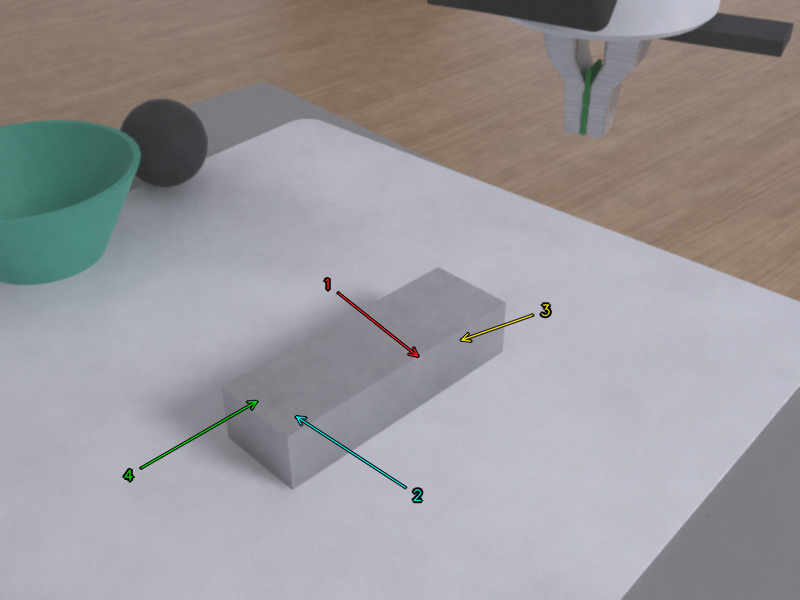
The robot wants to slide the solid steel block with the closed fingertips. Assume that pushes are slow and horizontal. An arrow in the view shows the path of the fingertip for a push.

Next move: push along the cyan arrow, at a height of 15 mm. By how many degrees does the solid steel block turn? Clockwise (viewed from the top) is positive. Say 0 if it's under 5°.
21
